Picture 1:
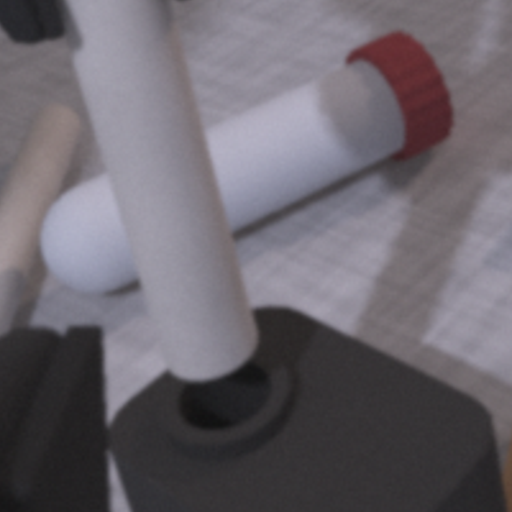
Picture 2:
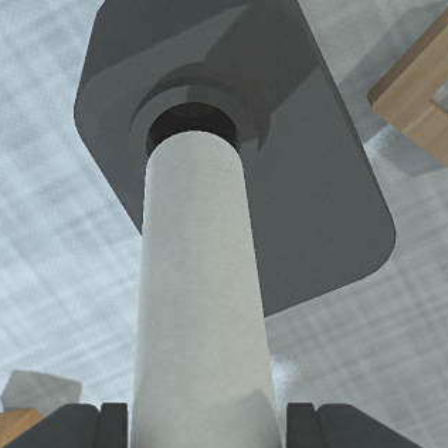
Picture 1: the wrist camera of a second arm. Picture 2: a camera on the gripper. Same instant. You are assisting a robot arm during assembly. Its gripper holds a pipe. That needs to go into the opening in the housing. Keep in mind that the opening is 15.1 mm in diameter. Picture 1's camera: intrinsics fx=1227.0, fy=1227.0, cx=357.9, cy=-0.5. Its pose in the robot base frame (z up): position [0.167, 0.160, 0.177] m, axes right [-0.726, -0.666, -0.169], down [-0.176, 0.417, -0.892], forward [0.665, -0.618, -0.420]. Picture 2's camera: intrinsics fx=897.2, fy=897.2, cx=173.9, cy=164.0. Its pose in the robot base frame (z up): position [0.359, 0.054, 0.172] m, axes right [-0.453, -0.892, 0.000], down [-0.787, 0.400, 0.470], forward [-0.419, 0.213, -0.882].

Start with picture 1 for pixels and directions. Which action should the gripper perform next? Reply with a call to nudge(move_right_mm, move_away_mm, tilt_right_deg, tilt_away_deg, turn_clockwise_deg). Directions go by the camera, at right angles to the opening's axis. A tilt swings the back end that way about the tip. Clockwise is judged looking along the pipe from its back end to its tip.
nudge(0.0, 0.0, 0, 0, 0)
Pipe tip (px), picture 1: (211, 346)
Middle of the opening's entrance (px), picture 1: (224, 394)
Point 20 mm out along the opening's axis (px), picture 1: (196, 293)
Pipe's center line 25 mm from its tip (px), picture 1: (173, 213)
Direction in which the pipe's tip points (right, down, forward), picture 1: [0.17, 0.89, 0.42]
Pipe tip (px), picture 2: (194, 174)
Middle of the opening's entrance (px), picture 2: (193, 145)
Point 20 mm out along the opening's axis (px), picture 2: (195, 209)
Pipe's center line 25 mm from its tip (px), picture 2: (198, 270)
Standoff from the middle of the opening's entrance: 9.8 mm
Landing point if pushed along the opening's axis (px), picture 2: (193, 145)
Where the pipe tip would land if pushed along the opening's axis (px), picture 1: (224, 394)
